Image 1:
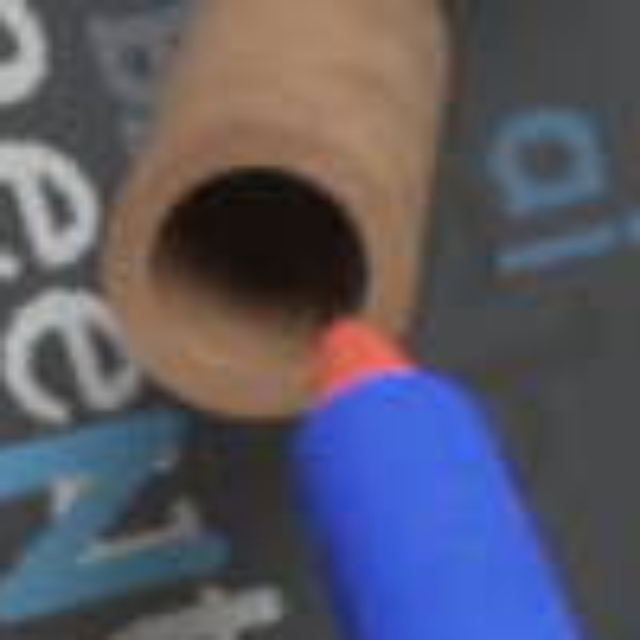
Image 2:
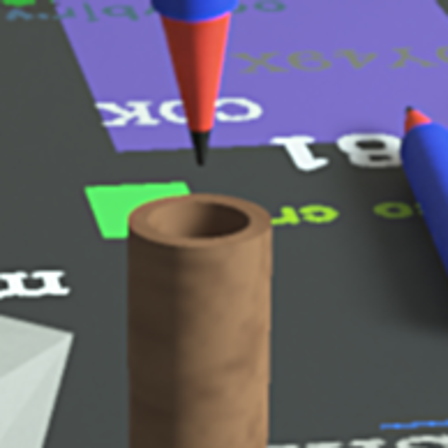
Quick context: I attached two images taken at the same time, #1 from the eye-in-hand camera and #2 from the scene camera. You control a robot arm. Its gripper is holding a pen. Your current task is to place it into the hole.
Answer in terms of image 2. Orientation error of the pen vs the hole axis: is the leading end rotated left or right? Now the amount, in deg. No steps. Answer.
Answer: 3° right

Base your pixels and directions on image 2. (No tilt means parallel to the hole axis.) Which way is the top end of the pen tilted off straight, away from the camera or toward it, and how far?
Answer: Toward the camera, 11 degrees

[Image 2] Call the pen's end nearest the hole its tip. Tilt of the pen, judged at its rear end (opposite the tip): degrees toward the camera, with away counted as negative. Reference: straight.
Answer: 11°

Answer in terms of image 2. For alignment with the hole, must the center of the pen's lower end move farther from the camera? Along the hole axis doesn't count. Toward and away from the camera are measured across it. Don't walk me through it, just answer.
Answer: yes

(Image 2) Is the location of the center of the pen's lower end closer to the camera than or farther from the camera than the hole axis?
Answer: closer
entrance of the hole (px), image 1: (259, 271)
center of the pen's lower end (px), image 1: (335, 314)
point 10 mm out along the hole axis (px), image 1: (245, 324)
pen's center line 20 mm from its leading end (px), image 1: (382, 439)
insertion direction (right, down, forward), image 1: [0.00, -0.32, 0.95]
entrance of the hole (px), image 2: (199, 219)
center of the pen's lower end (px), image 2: (201, 164)
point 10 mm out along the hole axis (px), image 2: (200, 148)
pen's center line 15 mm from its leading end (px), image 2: (196, 61)
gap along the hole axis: 10 mm
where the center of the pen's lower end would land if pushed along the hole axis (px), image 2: (200, 235)
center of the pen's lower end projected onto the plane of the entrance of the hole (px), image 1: (346, 261)

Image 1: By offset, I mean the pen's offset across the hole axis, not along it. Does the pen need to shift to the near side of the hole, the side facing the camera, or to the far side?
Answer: far
